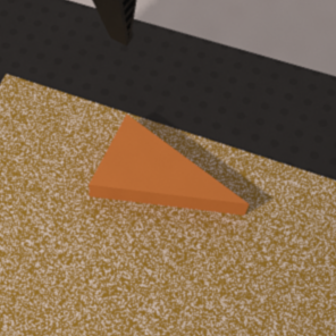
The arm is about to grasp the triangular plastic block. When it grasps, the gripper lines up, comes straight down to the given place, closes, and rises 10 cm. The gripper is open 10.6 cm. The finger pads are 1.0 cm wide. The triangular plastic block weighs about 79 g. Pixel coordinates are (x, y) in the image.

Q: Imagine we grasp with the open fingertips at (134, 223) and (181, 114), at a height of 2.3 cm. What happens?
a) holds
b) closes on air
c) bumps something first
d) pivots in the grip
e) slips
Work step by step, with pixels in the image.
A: Way in: clear.
Between the pads: nothing. They close 0.3 cm short of it.
Answer: b
